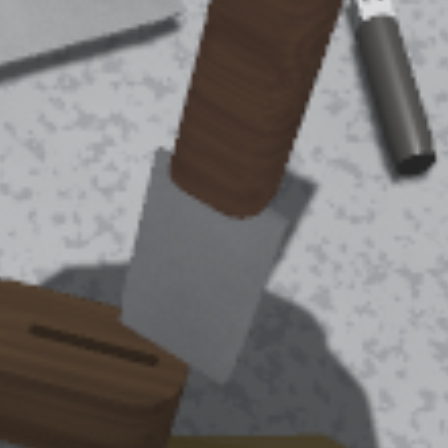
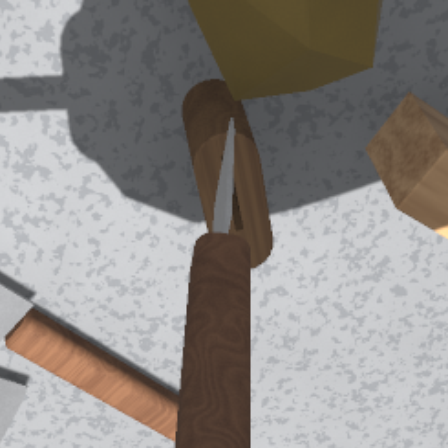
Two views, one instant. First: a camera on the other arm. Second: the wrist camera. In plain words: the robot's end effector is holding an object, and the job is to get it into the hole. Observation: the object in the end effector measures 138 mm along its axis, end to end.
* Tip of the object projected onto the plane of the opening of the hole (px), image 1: (169, 363)
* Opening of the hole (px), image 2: (232, 193)
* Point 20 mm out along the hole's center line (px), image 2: (242, 230)
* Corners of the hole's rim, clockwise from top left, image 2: (220, 155), (228, 153), (243, 229), (235, 231)
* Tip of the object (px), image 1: (172, 352)
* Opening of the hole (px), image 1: (93, 345)
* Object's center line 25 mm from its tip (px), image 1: (195, 272)
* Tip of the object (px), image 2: (224, 156)

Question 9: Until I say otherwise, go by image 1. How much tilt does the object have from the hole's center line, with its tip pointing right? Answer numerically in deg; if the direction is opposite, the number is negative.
-1

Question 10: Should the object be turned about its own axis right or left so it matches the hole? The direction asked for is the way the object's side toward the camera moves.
Right

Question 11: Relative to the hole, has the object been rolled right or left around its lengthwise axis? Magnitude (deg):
20° left
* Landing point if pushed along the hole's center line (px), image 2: (222, 148)

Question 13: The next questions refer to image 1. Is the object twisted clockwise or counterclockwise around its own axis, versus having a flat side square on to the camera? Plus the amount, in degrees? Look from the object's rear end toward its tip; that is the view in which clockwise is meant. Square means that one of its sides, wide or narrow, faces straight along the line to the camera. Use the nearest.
19° clockwise
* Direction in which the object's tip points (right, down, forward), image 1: [-0.07, 0.53, 0.85]

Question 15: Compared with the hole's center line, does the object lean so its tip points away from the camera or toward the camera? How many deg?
9° toward

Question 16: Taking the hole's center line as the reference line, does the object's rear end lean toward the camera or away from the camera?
Away
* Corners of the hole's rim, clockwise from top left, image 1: (31, 322), (159, 356), (156, 367), (27, 333)
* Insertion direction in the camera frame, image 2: [-0.11, -0.72, 0.69]
